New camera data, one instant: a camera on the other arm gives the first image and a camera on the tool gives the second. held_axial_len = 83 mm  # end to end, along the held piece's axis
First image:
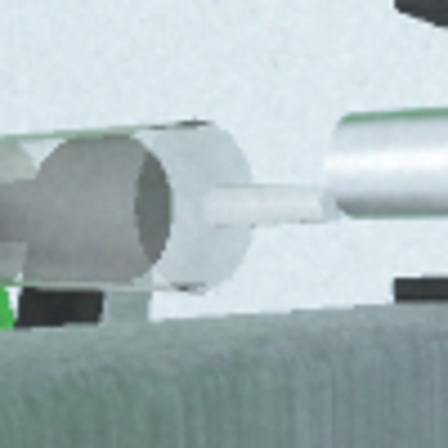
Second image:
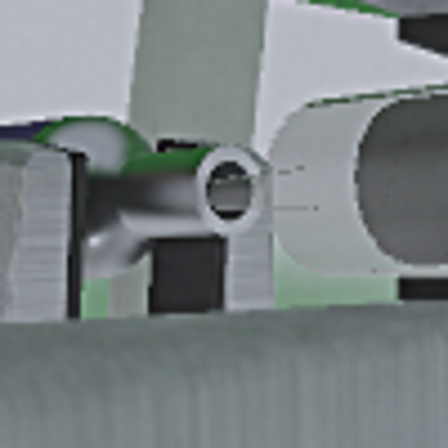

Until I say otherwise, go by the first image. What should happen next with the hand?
Move the held piece 3.5 mm up in the image. Then slide it straight in.
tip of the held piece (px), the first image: (332, 203)
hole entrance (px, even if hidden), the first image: (359, 166)
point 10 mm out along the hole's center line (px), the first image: (280, 169)
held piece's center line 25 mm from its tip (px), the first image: (155, 207)
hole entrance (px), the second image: (229, 191)
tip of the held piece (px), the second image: (220, 195)
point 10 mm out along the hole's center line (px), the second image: (285, 188)
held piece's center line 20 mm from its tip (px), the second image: (340, 186)
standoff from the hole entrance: 2.9 mm
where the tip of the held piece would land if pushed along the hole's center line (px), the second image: (205, 195)
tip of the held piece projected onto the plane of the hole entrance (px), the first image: (356, 203)
